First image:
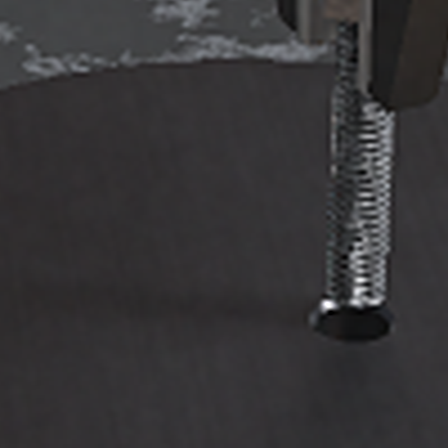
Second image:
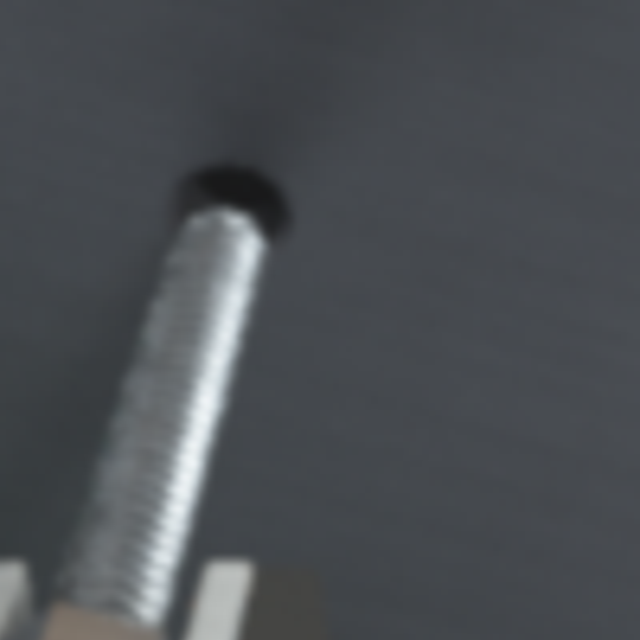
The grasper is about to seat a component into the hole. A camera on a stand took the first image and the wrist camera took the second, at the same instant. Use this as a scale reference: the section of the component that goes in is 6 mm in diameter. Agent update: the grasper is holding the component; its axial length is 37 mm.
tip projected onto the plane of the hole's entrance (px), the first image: [353, 320]
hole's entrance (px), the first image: [352, 319]
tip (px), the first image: [354, 293]
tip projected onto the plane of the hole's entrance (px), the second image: [231, 216]
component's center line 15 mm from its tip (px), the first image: [361, 163]
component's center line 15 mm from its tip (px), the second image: [168, 418]
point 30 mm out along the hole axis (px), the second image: [111, 585]
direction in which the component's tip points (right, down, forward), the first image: [0.03, 0.86, 0.51]
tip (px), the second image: [221, 247]
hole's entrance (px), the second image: [228, 216]
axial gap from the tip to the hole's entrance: 3.2 mm
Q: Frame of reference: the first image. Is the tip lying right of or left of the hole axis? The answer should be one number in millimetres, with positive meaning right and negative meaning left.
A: 0.1
